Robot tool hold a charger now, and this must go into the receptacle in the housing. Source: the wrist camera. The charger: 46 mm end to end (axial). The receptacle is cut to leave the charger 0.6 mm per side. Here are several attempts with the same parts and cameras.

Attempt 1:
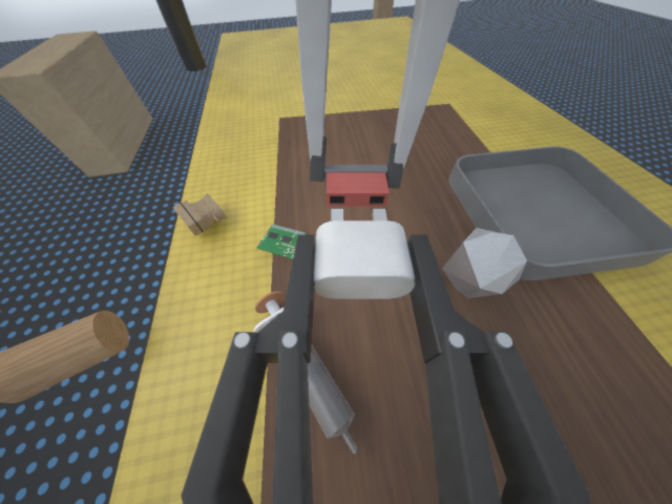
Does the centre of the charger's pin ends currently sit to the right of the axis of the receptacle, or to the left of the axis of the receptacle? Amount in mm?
0 mm

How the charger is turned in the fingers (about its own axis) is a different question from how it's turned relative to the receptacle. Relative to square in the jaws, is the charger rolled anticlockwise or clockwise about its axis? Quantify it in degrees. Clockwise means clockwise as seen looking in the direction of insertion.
0°

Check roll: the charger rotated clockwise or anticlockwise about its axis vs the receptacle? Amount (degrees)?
0°

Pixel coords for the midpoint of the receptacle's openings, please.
(357, 200)

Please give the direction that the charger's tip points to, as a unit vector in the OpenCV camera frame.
[0.00, -0.81, 0.58]

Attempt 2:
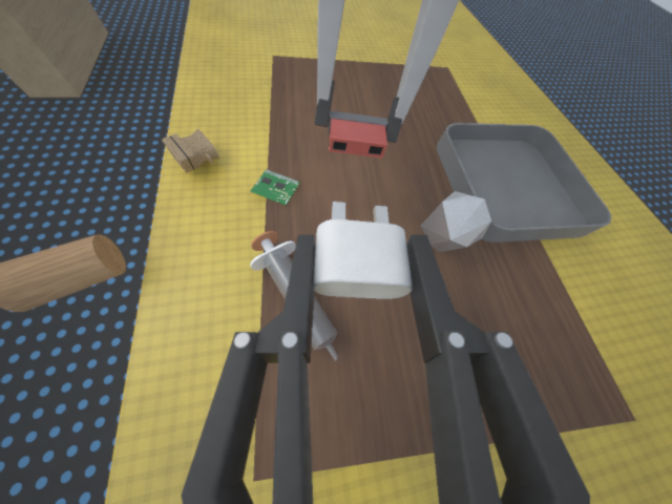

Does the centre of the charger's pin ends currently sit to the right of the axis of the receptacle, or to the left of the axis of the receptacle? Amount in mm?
0 mm

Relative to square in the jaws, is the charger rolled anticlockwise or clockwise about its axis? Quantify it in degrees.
clockwise, 7°

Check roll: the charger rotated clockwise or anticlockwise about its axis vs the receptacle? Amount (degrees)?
0°

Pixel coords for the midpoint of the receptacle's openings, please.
(357, 148)

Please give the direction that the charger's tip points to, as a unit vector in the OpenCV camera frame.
[0.02, -0.89, 0.46]

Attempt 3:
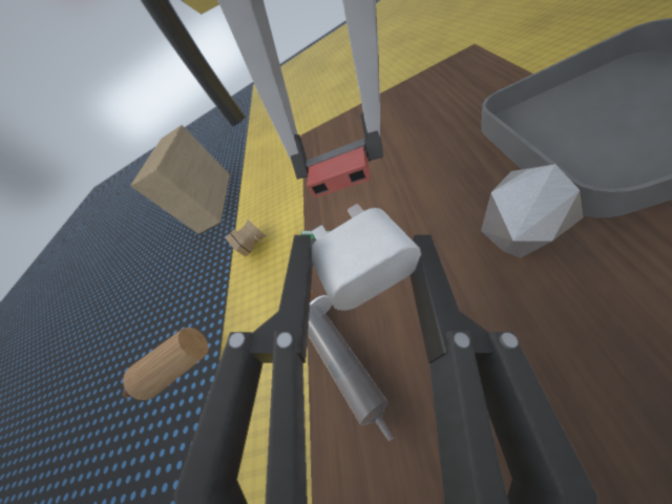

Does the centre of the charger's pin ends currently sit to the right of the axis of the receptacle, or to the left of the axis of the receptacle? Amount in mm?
left, 1 mm

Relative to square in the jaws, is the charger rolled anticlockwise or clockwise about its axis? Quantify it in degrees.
anticlockwise, 22°

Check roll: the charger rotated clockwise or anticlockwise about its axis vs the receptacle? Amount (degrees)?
clockwise, 2°

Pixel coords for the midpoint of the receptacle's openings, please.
(338, 182)

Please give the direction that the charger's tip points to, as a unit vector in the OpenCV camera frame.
[-0.38, -0.64, 0.66]

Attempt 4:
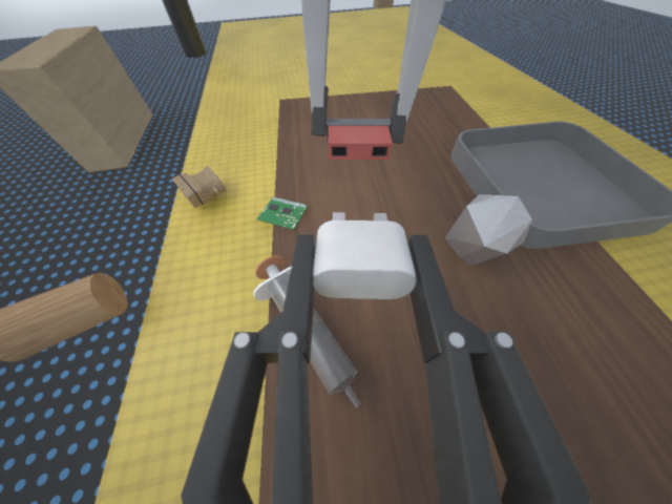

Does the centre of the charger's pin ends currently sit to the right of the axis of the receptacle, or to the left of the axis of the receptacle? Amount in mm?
left, 3 mm

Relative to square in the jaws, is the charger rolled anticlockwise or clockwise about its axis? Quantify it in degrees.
0°

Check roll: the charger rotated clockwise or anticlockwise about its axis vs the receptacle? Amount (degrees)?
0°

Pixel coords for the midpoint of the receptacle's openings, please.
(359, 151)

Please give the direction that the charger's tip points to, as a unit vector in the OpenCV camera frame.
[0.02, -0.74, 0.68]

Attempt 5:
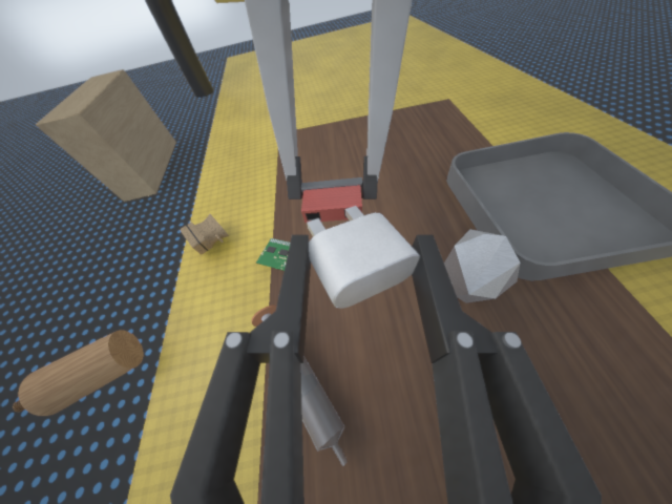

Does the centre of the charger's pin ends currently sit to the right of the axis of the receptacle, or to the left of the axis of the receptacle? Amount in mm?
0 mm

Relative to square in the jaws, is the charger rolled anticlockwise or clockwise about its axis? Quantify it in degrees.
anticlockwise, 1°

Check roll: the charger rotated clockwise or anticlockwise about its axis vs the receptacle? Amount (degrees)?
clockwise, 6°

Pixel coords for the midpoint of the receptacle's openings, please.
(332, 215)

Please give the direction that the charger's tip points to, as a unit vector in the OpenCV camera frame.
[-0.44, -0.70, 0.56]

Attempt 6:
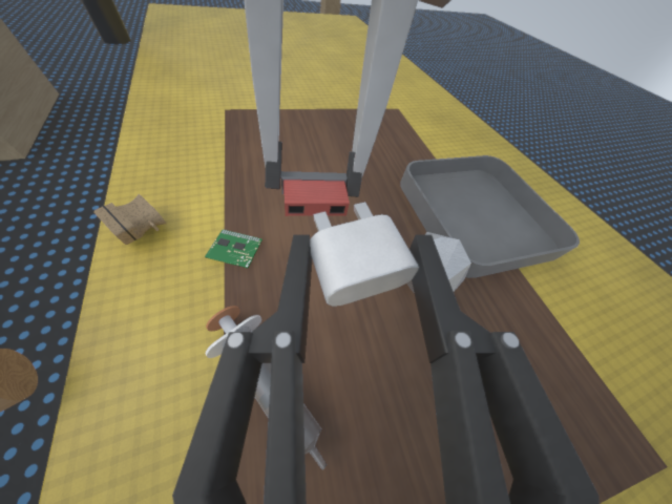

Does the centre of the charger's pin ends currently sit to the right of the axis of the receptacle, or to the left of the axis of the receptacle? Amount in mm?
right, 12 mm

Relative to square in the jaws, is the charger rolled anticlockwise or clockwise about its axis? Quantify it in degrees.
clockwise, 1°

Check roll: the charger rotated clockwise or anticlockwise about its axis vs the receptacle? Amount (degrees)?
anticlockwise, 8°

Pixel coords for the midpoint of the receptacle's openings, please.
(317, 209)

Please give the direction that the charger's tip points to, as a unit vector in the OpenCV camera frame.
[-0.31, -0.81, 0.50]

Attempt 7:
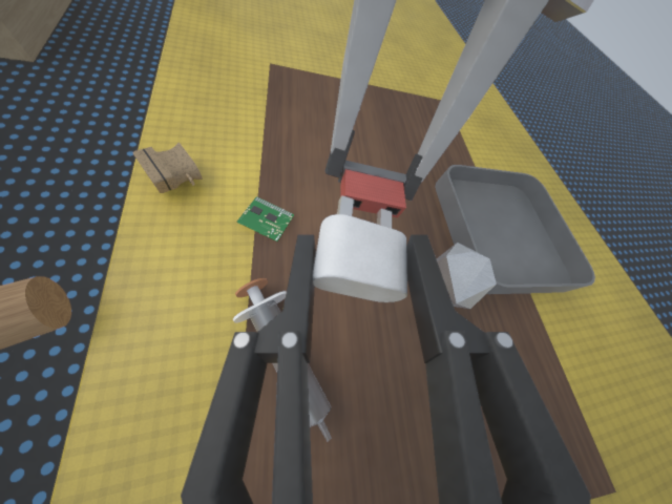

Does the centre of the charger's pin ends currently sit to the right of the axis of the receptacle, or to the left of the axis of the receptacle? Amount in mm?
left, 4 mm

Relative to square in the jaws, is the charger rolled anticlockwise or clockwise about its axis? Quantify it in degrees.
clockwise, 20°

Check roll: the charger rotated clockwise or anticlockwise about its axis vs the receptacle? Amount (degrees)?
clockwise, 5°

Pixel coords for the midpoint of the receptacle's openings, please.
(373, 207)

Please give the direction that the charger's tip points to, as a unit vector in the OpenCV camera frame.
[0.11, -0.89, 0.44]

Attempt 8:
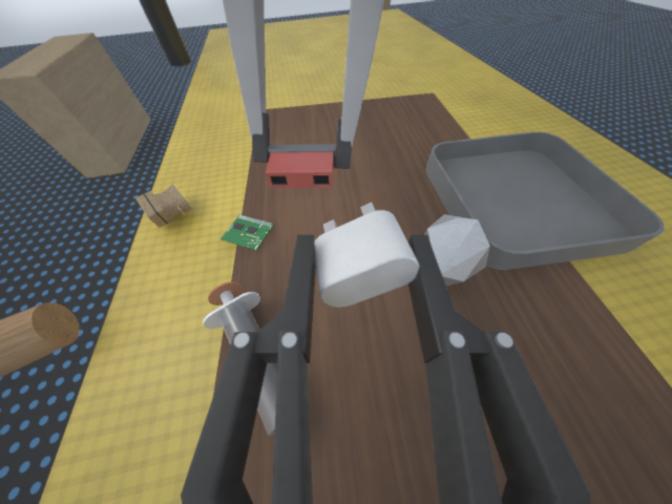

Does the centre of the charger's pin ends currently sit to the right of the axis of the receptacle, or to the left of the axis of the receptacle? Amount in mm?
right, 26 mm

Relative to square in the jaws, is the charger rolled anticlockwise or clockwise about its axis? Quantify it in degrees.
anticlockwise, 24°

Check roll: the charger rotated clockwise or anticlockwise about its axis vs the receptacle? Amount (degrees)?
anticlockwise, 23°

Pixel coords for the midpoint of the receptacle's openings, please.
(300, 180)

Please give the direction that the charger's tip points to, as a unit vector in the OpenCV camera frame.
[-0.16, -0.73, 0.67]
